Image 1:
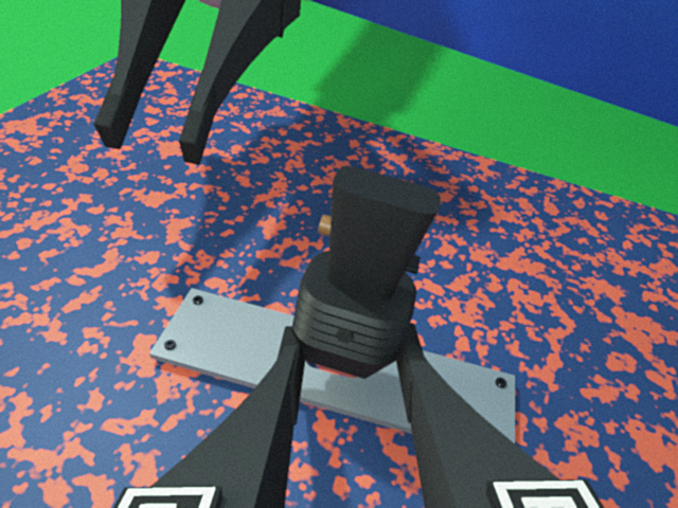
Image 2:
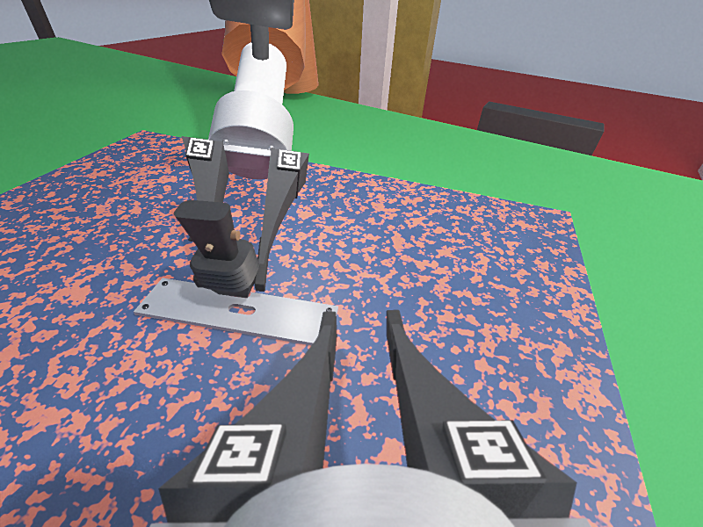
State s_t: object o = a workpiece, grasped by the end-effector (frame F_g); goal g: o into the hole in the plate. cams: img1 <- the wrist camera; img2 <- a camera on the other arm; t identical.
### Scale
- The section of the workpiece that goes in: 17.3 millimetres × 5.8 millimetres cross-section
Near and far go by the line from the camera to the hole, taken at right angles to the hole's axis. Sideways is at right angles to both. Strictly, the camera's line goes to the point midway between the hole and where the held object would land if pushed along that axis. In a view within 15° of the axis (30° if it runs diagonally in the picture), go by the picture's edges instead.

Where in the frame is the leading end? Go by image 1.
[337, 367]

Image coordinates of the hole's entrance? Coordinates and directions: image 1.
[330, 363]

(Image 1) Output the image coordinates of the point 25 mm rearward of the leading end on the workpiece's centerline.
[350, 318]

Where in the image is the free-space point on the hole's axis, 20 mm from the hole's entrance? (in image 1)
[335, 331]

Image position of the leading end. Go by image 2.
[239, 293]

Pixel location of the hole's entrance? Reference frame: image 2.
[241, 309]

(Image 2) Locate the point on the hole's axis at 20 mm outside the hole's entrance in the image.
[236, 289]

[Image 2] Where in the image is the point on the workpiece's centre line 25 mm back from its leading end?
[228, 270]

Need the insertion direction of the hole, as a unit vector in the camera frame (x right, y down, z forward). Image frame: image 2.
[-0.05, 0.76, 0.65]

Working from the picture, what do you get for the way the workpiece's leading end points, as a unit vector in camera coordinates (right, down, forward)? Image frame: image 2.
[0.03, 0.68, 0.74]

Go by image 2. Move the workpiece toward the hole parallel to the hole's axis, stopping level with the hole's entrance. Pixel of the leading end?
[240, 301]

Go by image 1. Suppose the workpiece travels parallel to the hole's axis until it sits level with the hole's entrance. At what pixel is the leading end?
[334, 379]

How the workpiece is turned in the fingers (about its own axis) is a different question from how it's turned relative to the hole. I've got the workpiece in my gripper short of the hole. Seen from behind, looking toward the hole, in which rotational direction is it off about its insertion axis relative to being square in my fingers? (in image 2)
Clockwise

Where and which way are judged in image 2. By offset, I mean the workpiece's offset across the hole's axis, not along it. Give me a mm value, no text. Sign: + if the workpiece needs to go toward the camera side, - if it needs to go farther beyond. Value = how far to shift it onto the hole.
7.1

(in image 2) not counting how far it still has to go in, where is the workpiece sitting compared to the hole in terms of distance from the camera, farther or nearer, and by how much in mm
farther, 7.1 mm

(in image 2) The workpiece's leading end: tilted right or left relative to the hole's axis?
Right

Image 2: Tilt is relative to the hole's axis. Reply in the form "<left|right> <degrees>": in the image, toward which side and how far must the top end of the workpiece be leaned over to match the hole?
right 6.5

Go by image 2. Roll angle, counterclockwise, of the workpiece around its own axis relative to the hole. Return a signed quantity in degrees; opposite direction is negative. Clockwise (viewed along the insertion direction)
0.3

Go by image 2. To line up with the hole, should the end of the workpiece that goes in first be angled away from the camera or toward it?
toward

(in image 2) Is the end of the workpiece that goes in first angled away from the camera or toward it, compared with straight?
away

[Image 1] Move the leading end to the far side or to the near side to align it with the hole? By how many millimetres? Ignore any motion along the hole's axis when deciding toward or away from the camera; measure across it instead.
6.7 mm to the far side
